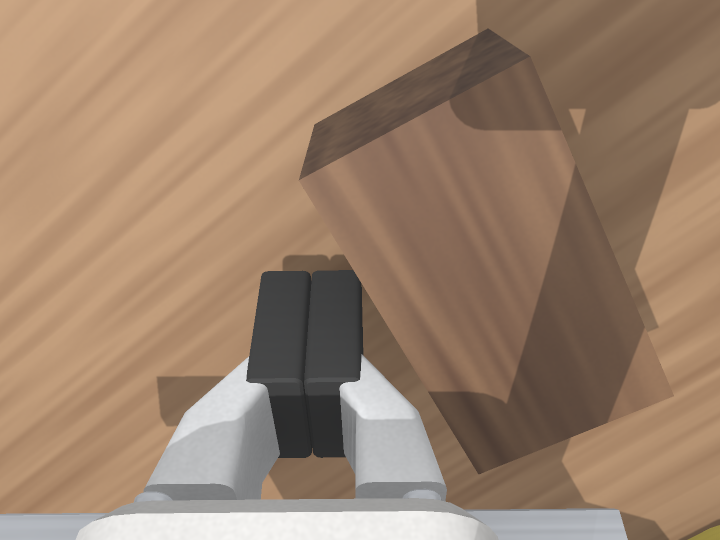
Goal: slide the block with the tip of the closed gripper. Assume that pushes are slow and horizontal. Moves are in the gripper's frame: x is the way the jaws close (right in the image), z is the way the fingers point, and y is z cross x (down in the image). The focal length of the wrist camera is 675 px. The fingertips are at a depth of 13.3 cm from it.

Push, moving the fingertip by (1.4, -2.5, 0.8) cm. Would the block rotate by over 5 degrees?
Yes
